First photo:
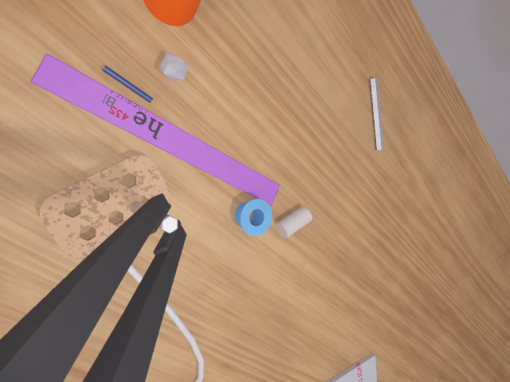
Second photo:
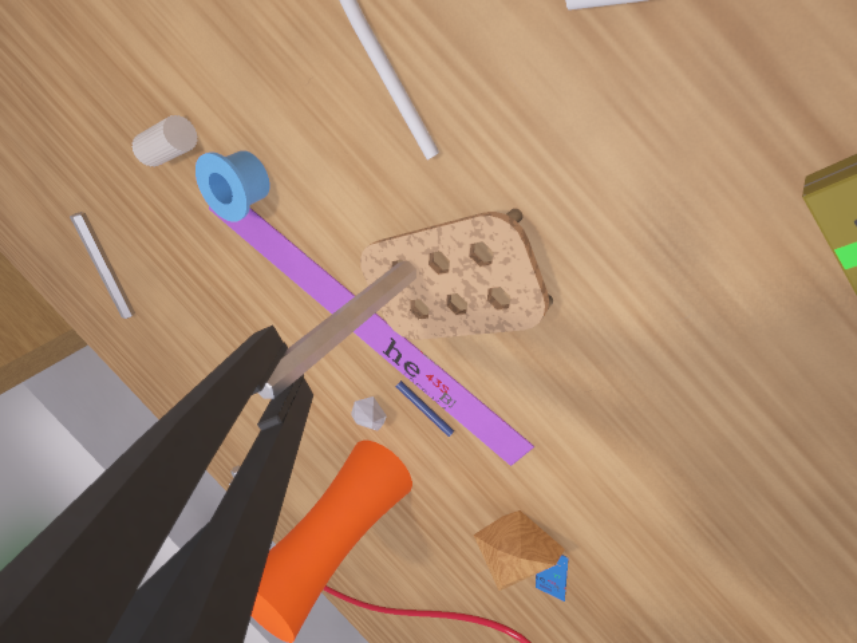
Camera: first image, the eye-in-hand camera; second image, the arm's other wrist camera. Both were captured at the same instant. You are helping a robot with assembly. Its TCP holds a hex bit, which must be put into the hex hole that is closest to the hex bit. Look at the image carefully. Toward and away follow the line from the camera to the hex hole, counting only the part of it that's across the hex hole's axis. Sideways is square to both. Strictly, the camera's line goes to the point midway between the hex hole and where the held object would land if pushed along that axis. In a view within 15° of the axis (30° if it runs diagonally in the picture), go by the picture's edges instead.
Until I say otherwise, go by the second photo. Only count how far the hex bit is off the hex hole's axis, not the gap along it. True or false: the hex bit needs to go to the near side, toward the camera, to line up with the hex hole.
False

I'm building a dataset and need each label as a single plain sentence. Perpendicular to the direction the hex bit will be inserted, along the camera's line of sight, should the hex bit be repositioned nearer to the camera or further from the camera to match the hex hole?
It should be repositioned further from the camera.
